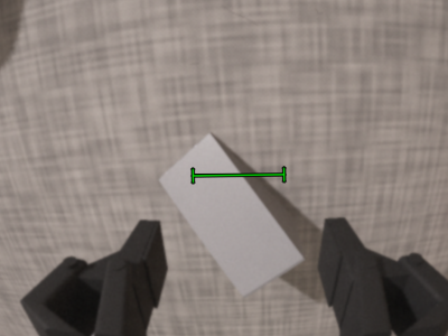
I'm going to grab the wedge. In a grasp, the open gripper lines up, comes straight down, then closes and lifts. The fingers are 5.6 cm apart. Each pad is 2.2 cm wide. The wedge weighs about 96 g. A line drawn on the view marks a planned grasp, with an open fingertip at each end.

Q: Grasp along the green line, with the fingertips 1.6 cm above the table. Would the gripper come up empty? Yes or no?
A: Yes
